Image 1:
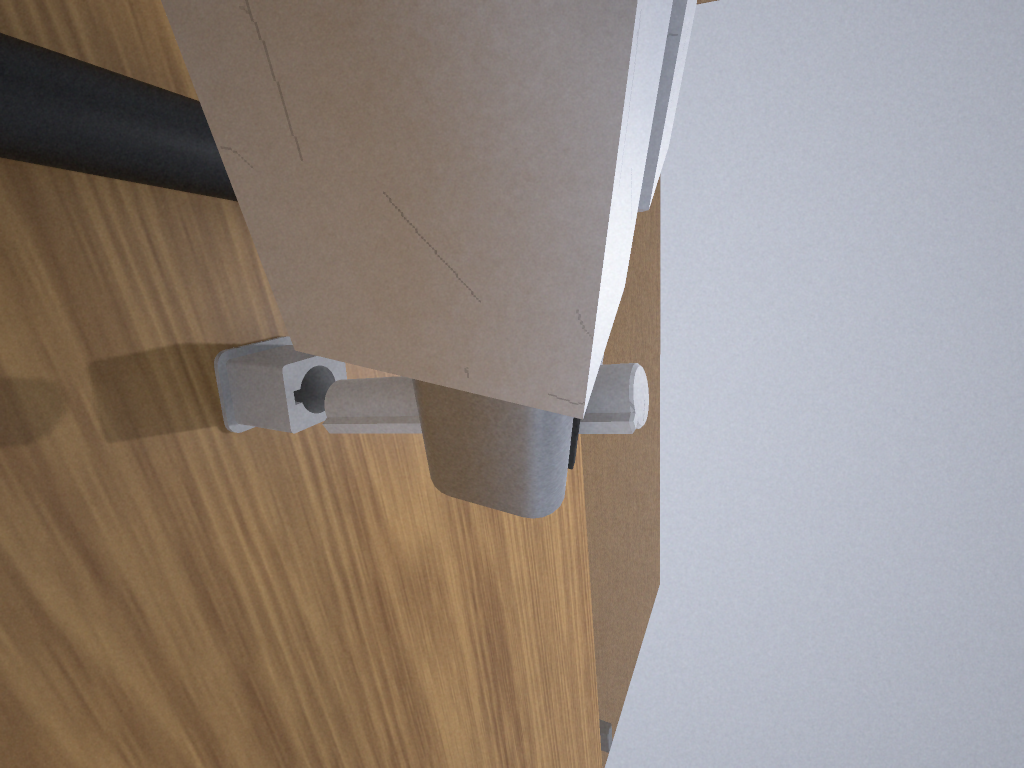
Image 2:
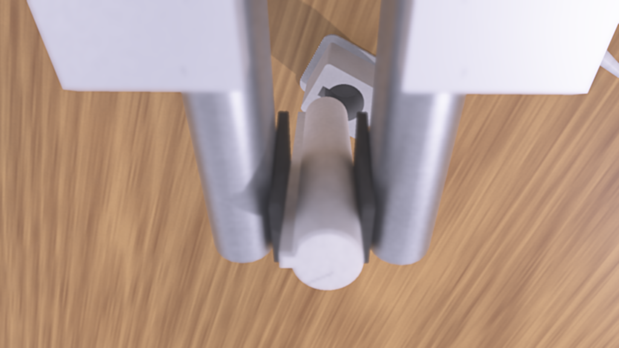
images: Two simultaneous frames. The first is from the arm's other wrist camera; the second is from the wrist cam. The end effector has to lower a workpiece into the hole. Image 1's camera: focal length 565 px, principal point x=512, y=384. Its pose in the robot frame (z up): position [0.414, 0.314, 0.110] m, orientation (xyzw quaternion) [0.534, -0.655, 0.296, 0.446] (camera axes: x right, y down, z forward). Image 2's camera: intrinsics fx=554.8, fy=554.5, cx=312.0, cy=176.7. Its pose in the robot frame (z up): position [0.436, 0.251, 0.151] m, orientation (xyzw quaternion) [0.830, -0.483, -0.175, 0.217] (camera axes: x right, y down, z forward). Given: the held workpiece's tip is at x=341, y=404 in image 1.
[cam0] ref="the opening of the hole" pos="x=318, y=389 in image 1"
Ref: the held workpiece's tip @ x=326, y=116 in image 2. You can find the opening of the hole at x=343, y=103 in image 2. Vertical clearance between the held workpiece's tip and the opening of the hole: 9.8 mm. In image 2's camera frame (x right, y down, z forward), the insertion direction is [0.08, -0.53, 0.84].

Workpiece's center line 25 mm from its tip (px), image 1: x=440, y=401
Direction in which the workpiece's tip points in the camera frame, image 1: [-0.89, 0.04, 0.46]
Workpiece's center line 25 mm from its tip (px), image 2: x=326, y=156
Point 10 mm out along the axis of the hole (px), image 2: x=342, y=120
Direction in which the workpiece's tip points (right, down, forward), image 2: [0.02, -0.43, 0.90]
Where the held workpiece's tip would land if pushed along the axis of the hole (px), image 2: x=328, y=100
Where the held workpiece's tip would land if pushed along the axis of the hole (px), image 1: x=306, y=399
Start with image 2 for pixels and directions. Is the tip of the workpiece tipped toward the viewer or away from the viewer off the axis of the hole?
Away
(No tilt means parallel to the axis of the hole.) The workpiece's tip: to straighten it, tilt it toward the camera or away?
Toward, by 7°.
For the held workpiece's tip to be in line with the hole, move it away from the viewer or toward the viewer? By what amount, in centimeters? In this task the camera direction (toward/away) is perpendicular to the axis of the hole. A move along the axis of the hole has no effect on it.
0.0 cm
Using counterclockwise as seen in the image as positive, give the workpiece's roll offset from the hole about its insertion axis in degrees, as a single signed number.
29
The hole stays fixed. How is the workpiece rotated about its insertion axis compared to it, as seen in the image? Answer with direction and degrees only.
counterclockwise 29 degrees
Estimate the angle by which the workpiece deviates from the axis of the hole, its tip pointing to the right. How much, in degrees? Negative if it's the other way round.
-3
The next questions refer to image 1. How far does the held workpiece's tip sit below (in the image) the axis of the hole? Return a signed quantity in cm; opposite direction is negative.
0.3
